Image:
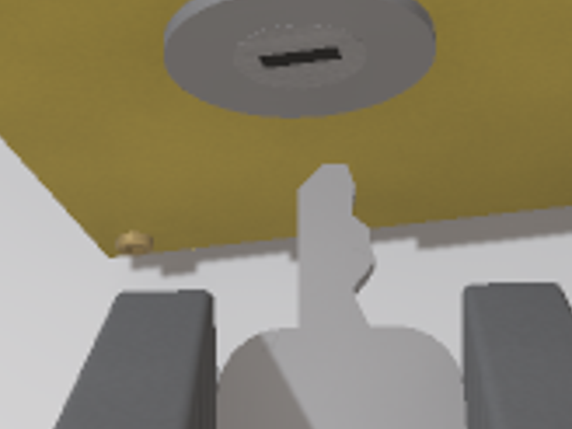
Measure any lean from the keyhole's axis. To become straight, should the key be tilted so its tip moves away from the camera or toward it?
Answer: It should be tilted so its tip moves toward the camera.

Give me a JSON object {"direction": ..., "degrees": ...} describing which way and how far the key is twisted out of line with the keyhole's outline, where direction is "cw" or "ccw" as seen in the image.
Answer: {"direction": "cw", "degrees": 11}

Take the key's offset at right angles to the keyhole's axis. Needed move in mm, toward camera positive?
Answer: 10.8 mm

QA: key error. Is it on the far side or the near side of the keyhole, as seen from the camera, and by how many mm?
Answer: Far side, 10.8 mm

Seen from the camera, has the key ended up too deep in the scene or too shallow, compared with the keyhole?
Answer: Too deep

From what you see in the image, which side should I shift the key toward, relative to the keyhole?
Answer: The left
